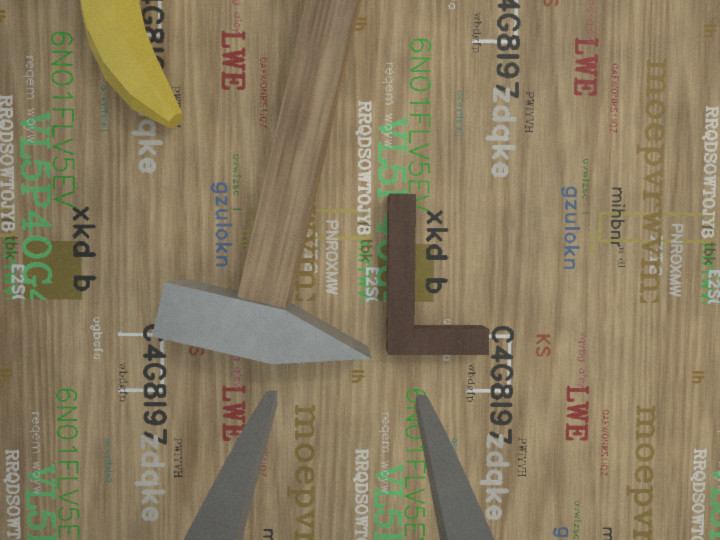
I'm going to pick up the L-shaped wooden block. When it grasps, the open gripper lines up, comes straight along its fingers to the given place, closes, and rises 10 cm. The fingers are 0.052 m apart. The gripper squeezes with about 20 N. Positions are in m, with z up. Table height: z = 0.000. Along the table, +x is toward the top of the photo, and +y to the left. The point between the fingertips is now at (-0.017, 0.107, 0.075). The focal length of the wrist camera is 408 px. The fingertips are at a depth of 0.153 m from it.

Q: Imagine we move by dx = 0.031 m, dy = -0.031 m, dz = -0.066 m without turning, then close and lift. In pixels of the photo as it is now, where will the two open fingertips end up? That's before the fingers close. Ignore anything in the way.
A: (357, 296) and (454, 299)

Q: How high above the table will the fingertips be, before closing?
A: 0.009 m

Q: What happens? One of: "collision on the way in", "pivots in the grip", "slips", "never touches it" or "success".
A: success

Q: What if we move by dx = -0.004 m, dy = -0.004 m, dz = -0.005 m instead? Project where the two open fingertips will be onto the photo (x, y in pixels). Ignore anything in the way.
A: (289, 403) and (423, 406)

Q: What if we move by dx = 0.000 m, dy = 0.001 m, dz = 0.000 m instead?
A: (275, 396) and (413, 400)
